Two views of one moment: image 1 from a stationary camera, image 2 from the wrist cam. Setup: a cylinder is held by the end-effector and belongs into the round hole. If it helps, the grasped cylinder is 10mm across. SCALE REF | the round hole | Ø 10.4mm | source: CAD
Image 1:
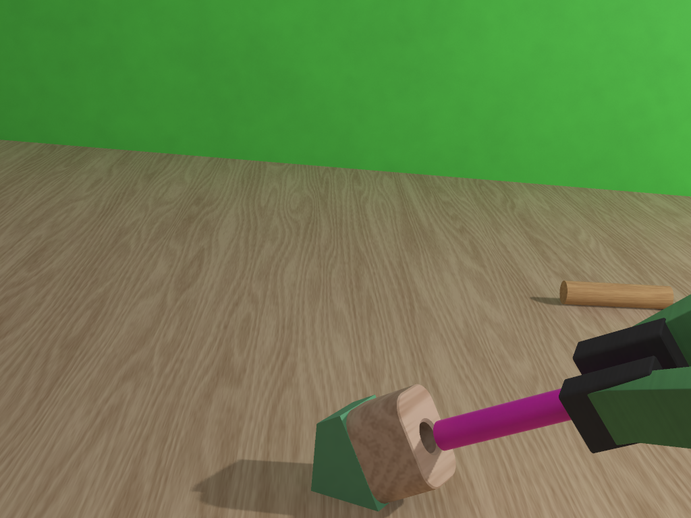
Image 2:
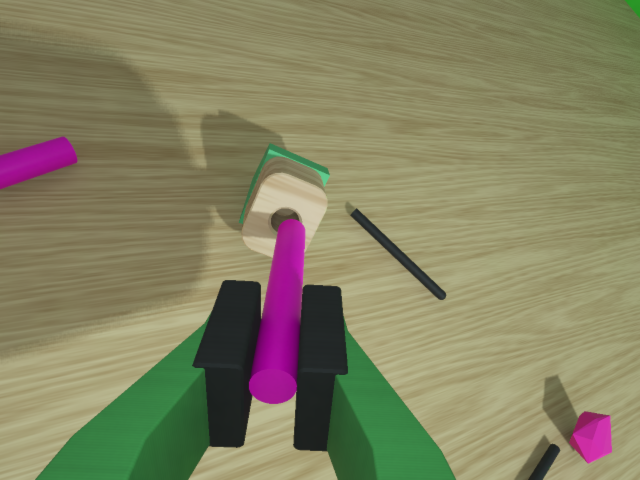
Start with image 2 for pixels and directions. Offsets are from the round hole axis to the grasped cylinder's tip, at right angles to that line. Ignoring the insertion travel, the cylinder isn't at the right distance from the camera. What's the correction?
Bring it closer to the camera.

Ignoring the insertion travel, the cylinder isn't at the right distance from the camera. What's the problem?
It's too far from the camera.

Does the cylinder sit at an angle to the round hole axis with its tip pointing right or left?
Right

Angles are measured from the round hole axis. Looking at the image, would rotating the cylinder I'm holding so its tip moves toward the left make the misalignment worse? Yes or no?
No

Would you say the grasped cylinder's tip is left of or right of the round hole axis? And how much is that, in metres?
0.0022 m right

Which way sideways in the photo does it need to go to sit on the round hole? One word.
left

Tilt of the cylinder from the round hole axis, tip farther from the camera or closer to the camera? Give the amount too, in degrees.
0°
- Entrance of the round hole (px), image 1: [429, 436]
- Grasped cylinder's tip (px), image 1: [442, 435]
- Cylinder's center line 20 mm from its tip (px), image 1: [493, 422]
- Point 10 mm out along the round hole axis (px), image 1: [455, 428]
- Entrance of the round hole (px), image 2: [285, 222]
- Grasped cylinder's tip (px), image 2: [291, 231]
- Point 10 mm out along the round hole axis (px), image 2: [285, 234]
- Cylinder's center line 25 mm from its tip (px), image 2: [287, 266]
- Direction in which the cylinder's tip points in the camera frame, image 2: [-0.01, -0.46, 0.89]
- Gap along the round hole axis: 0.0026 m
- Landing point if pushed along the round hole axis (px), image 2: [291, 228]
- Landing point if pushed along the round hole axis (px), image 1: [435, 437]

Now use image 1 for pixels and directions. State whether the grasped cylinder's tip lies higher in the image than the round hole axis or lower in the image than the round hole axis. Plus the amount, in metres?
0.0008 m lower
